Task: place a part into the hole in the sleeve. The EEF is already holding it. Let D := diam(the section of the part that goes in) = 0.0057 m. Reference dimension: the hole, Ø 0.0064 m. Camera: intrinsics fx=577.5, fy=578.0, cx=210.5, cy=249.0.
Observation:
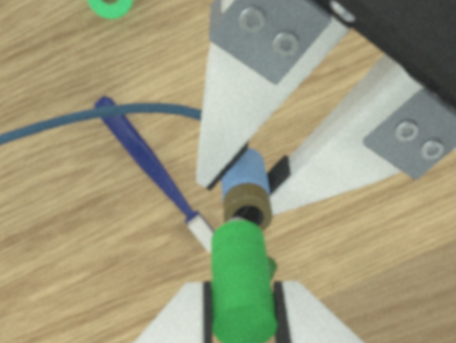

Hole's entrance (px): [248, 217]
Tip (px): [236, 227]
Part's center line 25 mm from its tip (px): [243, 311]
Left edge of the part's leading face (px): [223, 229]
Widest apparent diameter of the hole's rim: 29 px
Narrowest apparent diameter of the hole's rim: 23 px
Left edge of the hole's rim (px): [234, 219]
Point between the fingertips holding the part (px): [241, 294]
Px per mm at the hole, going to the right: 4.5
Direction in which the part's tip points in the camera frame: [-0.01, -0.63, 0.78]
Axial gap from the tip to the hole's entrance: 6.7 mm
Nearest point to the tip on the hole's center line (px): [250, 236]
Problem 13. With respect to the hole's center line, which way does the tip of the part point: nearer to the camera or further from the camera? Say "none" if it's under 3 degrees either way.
none
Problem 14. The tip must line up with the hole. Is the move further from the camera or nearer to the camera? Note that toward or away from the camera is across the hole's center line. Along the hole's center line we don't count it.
Further
